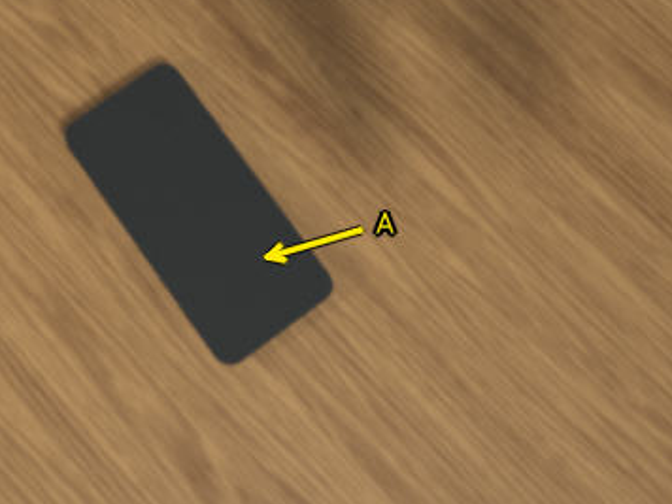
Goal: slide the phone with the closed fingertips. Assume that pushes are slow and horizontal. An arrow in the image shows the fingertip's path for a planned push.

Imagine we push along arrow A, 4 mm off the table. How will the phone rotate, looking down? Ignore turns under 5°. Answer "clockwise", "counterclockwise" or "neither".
clockwise
